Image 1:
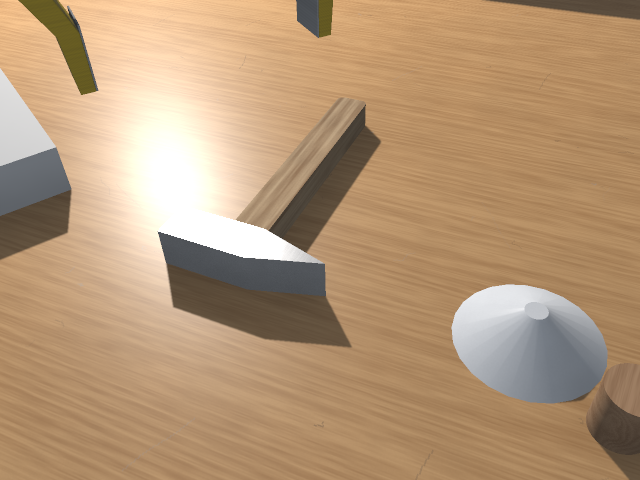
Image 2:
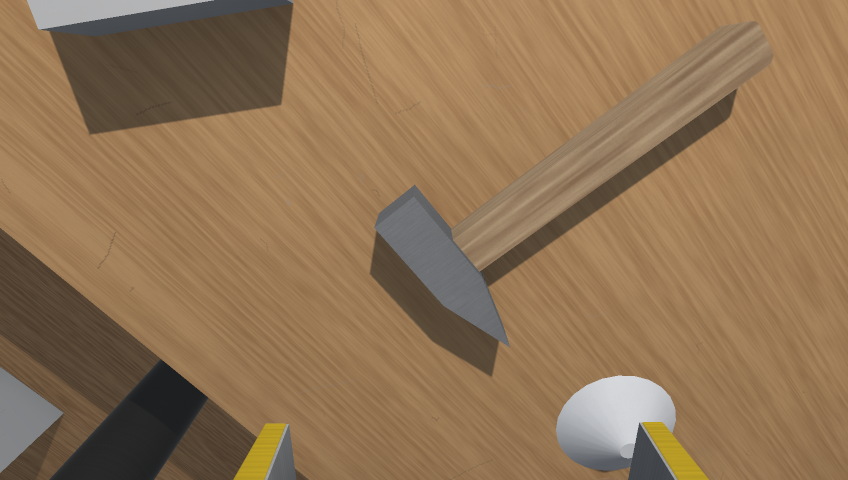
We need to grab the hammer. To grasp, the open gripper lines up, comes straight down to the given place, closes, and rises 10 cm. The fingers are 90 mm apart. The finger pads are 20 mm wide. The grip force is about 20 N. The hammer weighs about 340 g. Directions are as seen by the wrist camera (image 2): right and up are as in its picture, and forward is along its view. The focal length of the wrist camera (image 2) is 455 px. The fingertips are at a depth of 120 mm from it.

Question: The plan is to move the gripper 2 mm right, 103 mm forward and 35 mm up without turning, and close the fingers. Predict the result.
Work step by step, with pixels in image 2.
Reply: Open fingertips: (357, 284) and (540, 283)
Their height above the table: 17 mm
Way in: clear.
The fingers overlap it by 6 mm from their tips.
Width at the pads: 37 mm
Once gripped, the pads press on it about 10° from head-on.
Weight: about 340 g
Center of mass: (457, 250), 15 mm horizontally from the middle of where it's gripped
The pads can hold that.
Answer: It's held firmly, and lifts cleanly.
